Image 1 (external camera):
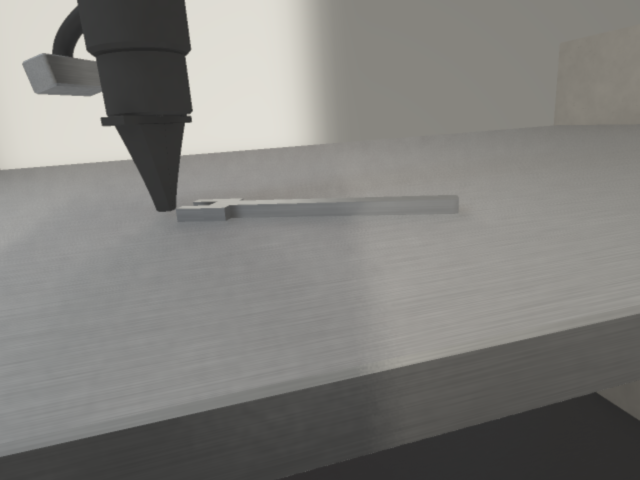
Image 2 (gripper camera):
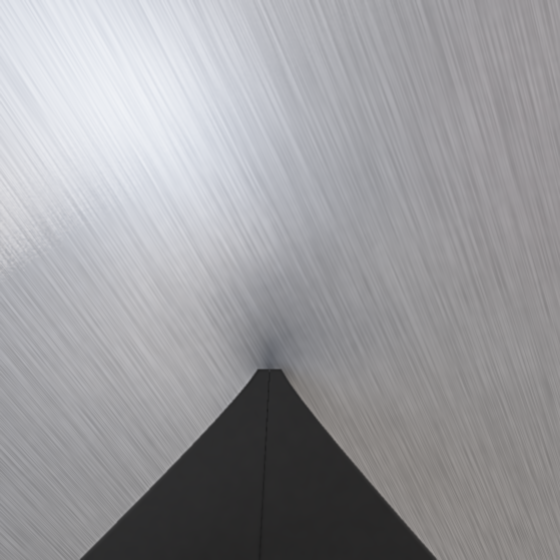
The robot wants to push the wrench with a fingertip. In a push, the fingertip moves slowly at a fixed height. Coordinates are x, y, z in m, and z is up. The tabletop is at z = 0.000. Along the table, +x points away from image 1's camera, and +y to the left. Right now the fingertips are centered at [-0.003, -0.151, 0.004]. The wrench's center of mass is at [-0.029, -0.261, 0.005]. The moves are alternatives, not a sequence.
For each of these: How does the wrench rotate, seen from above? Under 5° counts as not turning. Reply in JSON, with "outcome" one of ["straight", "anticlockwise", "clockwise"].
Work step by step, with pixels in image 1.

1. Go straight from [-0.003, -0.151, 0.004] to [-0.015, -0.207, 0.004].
Center of mass: [301, 207]
Path: [166, 210] to [233, 209]
Looking along the push, its line passes 0.003 m left of the center of mass.
That leaves almost no lever to turn it.
Answer: {"outcome": "straight"}

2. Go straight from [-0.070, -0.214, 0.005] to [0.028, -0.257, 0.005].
Center of mass: [301, 207]
Path: [226, 224] to [300, 195]
Looking along the push, its line passes 0.027 m left of the center of mass.
Pushing on the left turns it clockwise.
Answer: {"outcome": "clockwise"}

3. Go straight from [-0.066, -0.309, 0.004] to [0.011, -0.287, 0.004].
Center of mass: [301, 207]
Path: [372, 214] to [334, 197]
Looking along the push, its line passes 0.036 m right of the center of mass.
Pushing on the right turns it counterclockwise.
Answer: {"outcome": "anticlockwise"}
